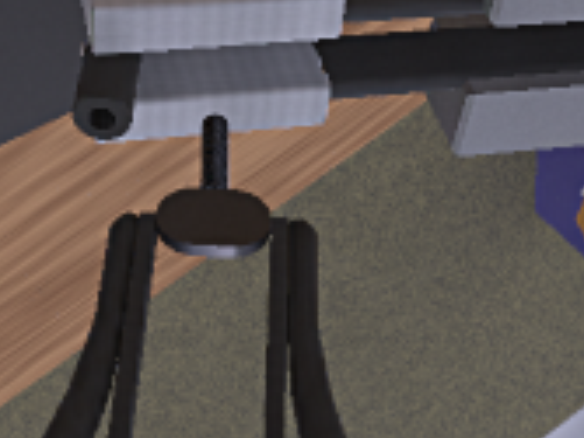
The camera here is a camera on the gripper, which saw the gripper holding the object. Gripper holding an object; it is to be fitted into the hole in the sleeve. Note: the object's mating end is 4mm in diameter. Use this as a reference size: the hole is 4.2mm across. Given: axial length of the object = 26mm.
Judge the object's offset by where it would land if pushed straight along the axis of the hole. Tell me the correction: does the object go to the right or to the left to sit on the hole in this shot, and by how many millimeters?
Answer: To the left, 17 millimeters
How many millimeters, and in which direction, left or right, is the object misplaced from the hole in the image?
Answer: 17 mm, right
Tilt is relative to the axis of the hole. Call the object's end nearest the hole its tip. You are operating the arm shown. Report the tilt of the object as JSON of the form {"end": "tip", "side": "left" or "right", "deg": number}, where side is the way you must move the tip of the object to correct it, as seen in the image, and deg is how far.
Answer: {"end": "tip", "side": "right", "deg": 2}
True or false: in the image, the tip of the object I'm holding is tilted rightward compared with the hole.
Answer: False
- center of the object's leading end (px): (215, 123)
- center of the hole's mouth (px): (101, 119)
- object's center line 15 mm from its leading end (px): (214, 195)
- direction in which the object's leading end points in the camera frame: [0.01, -0.74, 0.67]
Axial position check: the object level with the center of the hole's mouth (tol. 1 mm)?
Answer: yes
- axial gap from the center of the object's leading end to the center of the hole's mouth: 0.000 m
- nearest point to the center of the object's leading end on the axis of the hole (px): (101, 120)
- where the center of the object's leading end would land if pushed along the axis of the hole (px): (215, 123)
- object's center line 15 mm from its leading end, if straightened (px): (210, 195)
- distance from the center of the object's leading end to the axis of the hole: 0.017 m
